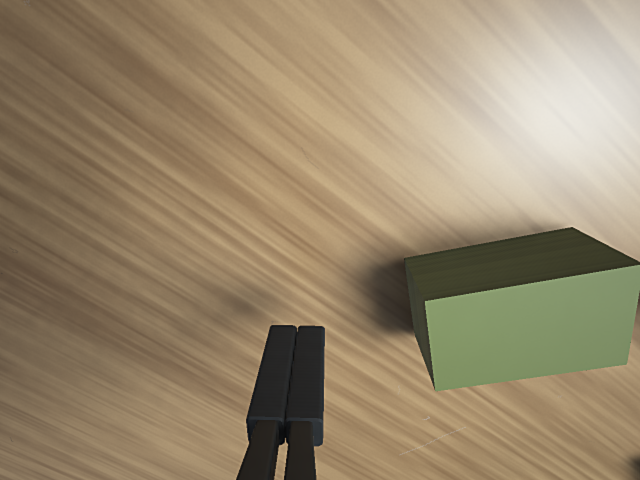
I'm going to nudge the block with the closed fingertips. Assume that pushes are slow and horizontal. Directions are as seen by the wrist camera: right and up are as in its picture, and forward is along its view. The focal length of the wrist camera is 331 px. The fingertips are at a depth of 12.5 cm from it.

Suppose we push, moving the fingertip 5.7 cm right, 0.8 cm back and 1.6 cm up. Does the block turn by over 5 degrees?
Yes
